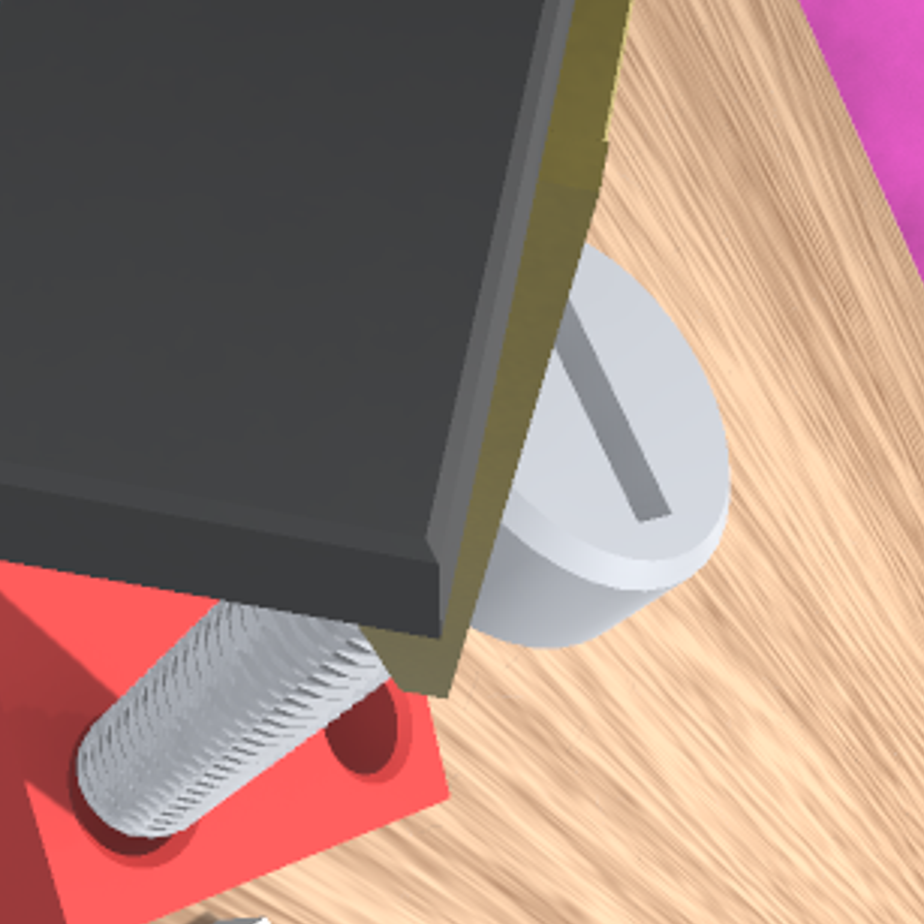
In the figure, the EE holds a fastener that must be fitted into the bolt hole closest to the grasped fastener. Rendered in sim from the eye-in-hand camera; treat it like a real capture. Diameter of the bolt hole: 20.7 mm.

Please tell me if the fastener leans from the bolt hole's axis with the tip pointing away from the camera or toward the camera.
away
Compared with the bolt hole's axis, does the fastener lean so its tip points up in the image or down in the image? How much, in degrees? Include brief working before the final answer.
Tip at (141, 776)
50 mm back along its center line: (298, 642)
If it were straight, that would be at (402, 739)
The difference has a component of 107.2 px up in the image
At about 8.03 px/mm, that's 107.2 / 8.03 = 13.3 mm
Its rear end leans asin(13.3 / 50) = 15° that way, so its tip points down in the image
Answer: down, 15°
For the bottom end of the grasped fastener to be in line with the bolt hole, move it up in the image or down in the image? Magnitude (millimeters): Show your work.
Tip at (141, 776), bolt hole at (139, 787)
Gap along the axis ≈ 3.4 mm
Pushed straight in, it lands at (126, 778)
Its miss has a component of 9.9 px up in the image
Scale that way ≈ 6.71 px/mm
Offset = 9.9 / 6.71 = 1.5 mm
Answer: down, 1.5 mm
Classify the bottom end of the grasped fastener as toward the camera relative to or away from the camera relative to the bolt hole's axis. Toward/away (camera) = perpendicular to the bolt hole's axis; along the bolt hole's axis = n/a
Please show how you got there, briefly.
Tip at (141, 776), bolt hole at (139, 787)
Gap along the axis ≈ 3.4 mm
Pushed straight in, it lands at (126, 778)
Its miss has a component of 11.5 px toward the camera
Scale that way ≈ 5.46 px/mm
Offset = 11.5 / 5.46 = 2.1 mm
Answer: toward
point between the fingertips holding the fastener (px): (462, 513)
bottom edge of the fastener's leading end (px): (159, 834)
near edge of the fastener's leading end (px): (83, 789)
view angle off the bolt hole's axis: 40°
